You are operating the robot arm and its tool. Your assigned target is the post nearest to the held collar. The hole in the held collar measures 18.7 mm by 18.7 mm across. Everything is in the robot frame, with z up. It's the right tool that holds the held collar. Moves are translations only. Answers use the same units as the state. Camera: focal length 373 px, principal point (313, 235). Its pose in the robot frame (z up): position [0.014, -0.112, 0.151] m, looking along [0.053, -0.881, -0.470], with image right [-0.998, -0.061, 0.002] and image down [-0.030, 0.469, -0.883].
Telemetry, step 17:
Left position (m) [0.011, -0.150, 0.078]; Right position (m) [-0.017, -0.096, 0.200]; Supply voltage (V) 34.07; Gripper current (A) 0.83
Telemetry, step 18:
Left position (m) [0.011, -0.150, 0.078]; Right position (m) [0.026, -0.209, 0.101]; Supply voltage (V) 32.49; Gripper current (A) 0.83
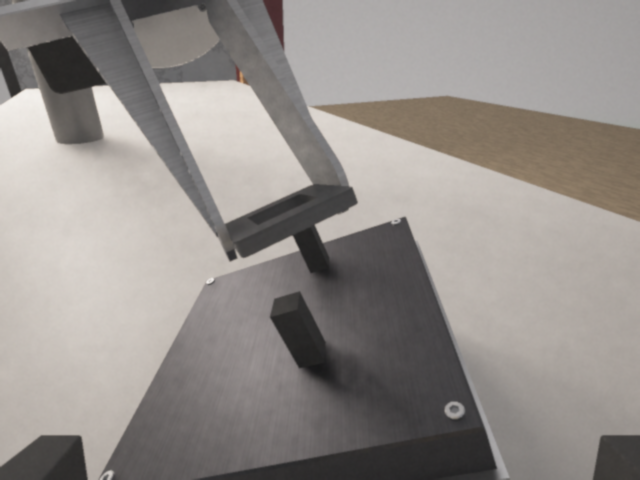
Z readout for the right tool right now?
0.101

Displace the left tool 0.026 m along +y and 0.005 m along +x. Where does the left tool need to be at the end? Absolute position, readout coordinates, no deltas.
[0.016, -0.124, 0.078]

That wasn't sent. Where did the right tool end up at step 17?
[-0.017, -0.096, 0.200]
